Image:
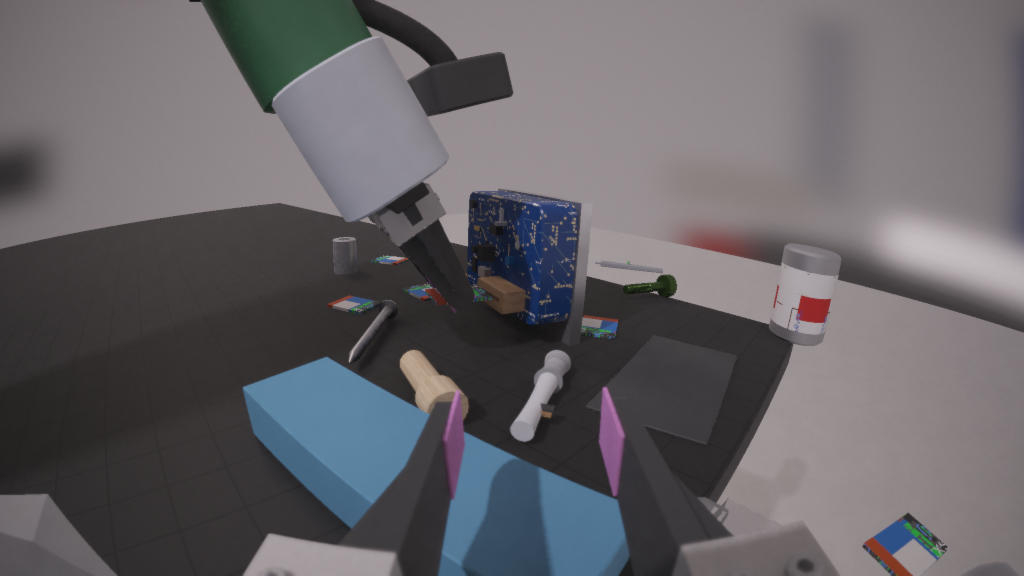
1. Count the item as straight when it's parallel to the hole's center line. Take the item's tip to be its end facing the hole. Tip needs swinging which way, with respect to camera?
Away from the camera.
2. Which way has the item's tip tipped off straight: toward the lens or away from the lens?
Toward the lens, by 2°.
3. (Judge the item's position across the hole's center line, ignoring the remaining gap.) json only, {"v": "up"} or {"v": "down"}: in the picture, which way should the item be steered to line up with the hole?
{"v": "down"}
